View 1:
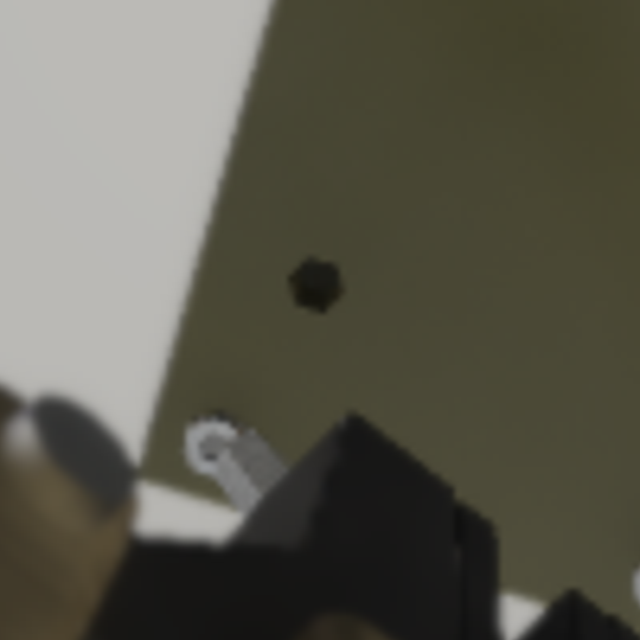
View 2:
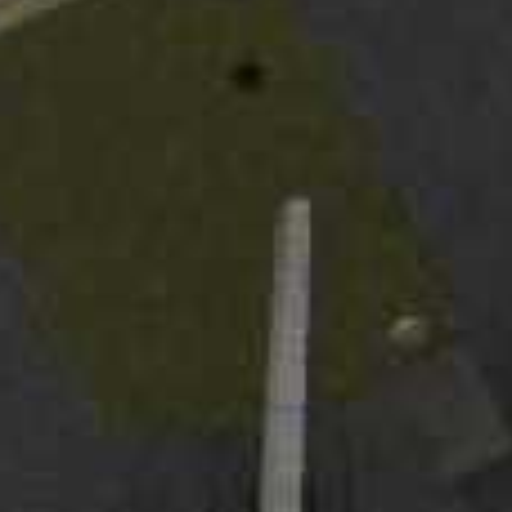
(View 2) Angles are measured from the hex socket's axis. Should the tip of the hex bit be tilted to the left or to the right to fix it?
The tip should be tilted to the left.
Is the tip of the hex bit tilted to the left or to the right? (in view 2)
The tip is tilted to the right.
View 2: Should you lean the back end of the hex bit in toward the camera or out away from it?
toward
